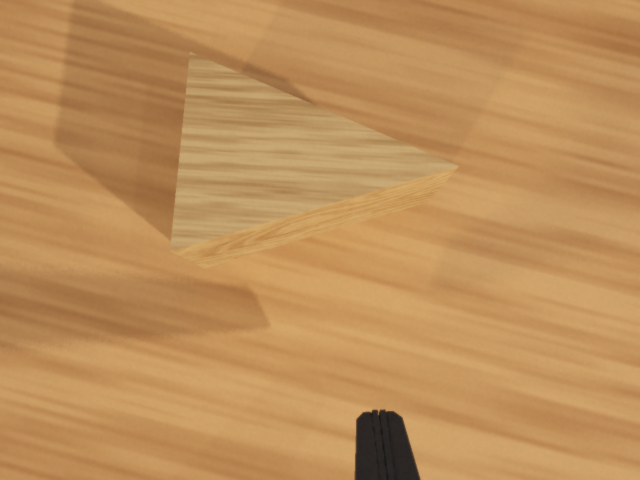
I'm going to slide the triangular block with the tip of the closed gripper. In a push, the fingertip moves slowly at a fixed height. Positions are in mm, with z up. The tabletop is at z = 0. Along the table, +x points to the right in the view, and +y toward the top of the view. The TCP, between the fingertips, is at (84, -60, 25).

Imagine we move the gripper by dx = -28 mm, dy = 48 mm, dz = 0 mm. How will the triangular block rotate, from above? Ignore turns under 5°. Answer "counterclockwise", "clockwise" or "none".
clockwise

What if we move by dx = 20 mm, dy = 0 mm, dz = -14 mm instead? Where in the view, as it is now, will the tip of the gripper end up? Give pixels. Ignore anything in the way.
(470, 411)

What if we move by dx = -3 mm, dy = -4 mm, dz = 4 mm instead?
(360, 449)

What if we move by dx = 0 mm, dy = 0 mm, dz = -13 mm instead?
(372, 412)

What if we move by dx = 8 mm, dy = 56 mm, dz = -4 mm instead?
(414, 135)

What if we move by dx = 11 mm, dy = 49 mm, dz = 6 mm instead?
(439, 151)
